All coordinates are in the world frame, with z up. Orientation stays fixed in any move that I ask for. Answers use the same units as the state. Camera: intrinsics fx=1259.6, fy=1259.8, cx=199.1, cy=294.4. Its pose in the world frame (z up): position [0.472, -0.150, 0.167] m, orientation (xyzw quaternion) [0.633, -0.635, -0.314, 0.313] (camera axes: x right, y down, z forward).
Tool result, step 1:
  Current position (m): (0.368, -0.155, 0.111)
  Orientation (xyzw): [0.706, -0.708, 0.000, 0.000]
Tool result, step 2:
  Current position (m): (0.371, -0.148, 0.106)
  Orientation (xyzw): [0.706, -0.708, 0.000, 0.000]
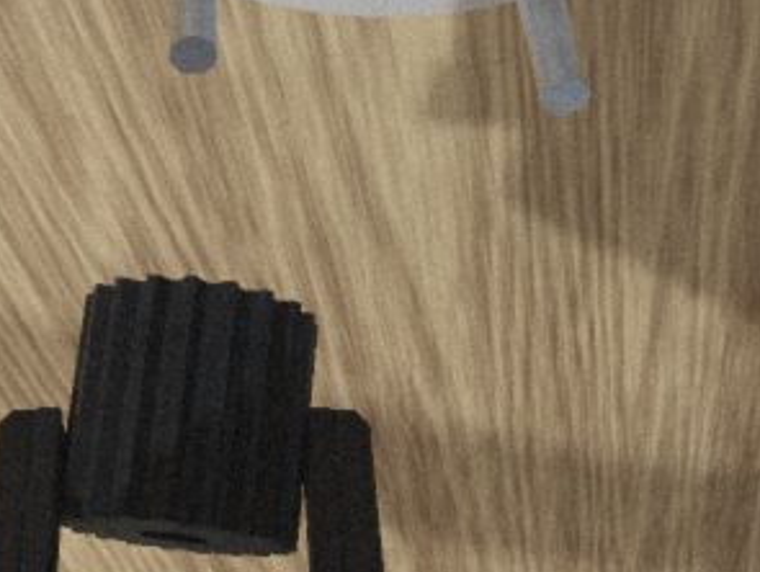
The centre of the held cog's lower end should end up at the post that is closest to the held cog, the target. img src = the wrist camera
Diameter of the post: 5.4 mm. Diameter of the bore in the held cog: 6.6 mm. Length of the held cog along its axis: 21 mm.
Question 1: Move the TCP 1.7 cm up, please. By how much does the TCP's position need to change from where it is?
(0.000, 0.000, 0.017)

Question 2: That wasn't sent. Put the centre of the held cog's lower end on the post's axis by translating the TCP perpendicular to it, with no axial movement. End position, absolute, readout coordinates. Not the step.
(0.375, -0.147, 0.106)
